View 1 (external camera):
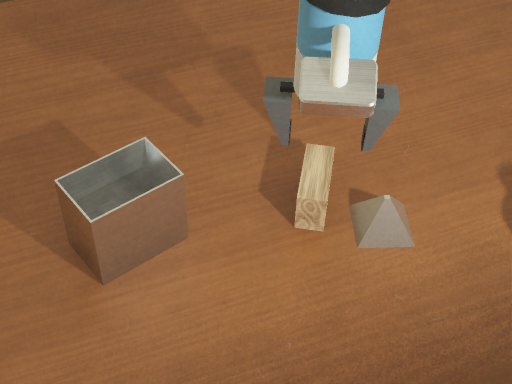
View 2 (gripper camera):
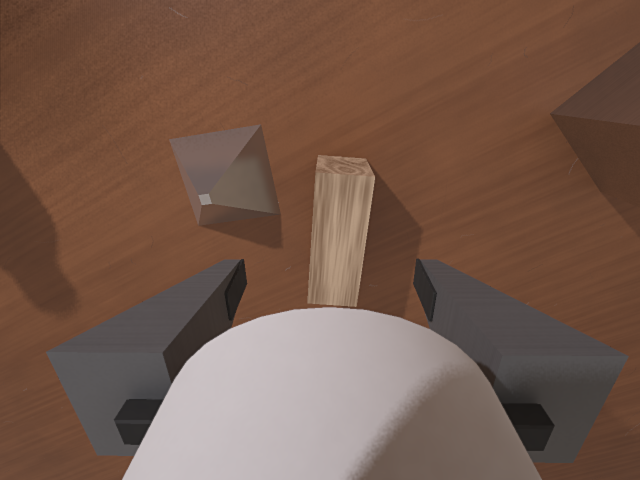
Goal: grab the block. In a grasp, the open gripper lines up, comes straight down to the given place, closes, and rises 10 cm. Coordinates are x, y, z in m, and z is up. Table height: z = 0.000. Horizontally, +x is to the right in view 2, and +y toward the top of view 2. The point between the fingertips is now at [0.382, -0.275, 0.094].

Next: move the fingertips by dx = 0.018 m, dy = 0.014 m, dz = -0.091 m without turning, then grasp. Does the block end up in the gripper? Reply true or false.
true

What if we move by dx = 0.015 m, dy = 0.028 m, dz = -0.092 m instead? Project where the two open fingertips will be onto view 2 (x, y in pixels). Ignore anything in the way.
[299, 156] and [409, 155]

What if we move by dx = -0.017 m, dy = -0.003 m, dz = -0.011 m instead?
[214, 264] and [368, 263]

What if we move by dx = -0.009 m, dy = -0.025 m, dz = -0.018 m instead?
[240, 295] and [379, 295]

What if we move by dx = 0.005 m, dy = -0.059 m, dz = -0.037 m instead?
[278, 325] and [395, 325]

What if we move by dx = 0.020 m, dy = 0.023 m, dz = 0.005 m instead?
[290, 225] and [480, 224]

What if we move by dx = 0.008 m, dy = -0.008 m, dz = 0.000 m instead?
[266, 288] and [431, 288]

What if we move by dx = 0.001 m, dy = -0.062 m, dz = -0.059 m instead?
[277, 306] and [382, 306]

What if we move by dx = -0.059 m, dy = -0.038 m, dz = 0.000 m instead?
[127, 340] and [274, 341]
